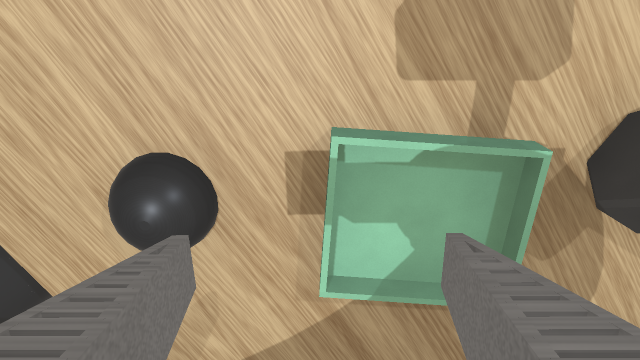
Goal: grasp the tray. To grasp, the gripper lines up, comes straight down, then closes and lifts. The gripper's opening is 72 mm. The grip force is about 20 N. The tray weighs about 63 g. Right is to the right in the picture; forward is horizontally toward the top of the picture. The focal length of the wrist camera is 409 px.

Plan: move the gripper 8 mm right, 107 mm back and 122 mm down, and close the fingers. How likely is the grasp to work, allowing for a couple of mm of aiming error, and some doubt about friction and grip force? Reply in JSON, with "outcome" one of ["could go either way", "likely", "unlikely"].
{"outcome": "unlikely"}

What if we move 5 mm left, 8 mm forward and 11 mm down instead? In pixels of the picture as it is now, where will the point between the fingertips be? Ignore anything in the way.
(303, 218)

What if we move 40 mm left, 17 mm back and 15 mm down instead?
(198, 280)
